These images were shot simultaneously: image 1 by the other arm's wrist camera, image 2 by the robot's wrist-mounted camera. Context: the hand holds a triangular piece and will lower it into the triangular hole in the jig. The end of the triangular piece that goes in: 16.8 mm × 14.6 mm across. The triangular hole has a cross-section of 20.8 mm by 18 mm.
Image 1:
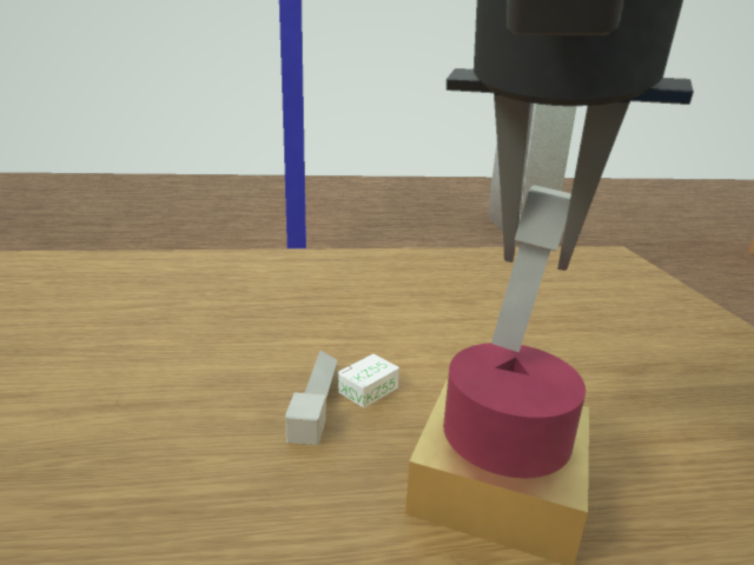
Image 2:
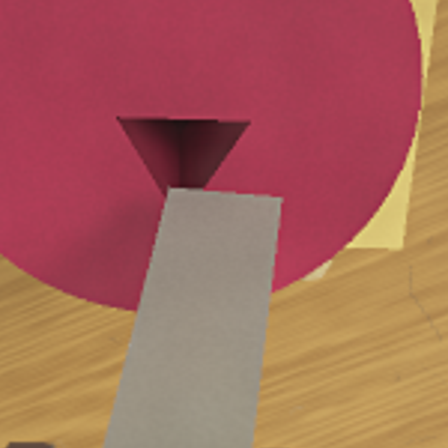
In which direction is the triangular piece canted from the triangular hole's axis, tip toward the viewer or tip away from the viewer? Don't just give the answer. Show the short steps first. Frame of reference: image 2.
Tip at (223, 219)
30 mm back along its center line: (201, 342)
If it were straight, that would be at (229, 328)
The difference has a component of 15.4 px away from the viewer
At about 6.38 px/mm, that's 15.4 / 6.38 = 2.4 mm
Its back end leans asin(2.4 / 30) = 5° that way, so its tip points toward the viewer
So: Toward
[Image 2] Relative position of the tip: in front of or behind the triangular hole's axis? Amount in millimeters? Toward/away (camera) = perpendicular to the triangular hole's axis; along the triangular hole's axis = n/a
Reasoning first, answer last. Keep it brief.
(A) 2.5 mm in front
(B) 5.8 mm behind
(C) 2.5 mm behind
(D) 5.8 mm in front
Image 2: tip at (223, 219), triangular hole at (182, 154)
Image 1: tip at (505, 344), triangular hole at (513, 366)
Let g be the gap along the axis, d the offset away from image 2's camera, and s the offset to the right in image 2
s ≈ 6.1 mm
In image 2 it looks 9.7 mm out along the axis: 0.43 g + 0.9 d - 0.03 s = 9.7
In image 1 it looks 12.2 mm out along the axis: 0.86 g + 0.51 d - 0.01 s = 12.2
Solving: g = 10.8 mm, d = 5.8 mm
So: B
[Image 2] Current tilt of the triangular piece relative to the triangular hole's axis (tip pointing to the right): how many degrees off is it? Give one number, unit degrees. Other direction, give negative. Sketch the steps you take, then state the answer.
Tip at (223, 219)
30 mm back along its center line: (201, 342)
If it were straight, that would be at (229, 328)
The difference has a component of 28.6 px to the left
At about 7.63 px/mm, that's 28.6 / 7.63 = 3.7 mm
Its back end leans asin(3.7 / 30) = 7° that way, so its tip points to the right
So: 7
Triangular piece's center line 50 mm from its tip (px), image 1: (529, 267)
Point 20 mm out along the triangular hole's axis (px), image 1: (517, 337)
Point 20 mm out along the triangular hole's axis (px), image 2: (182, 215)
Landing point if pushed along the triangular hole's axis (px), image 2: (222, 187)
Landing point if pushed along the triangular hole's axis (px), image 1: (503, 359)
